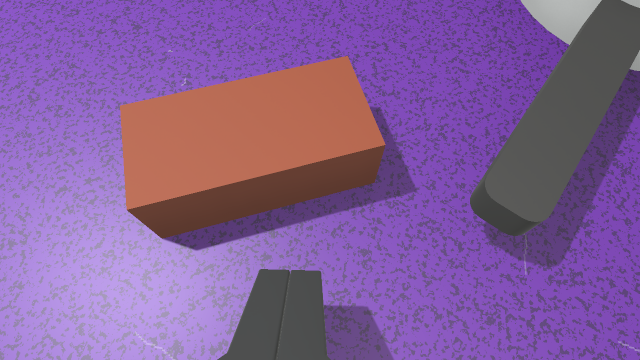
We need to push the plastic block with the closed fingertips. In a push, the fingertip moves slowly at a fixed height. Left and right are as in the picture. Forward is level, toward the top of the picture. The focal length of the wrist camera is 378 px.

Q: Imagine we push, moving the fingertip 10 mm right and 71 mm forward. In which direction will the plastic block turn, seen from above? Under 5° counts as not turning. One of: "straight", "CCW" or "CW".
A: CCW

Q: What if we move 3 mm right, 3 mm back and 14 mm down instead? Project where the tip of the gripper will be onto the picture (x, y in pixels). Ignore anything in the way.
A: [302, 315]

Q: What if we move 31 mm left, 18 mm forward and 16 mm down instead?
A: [211, 254]
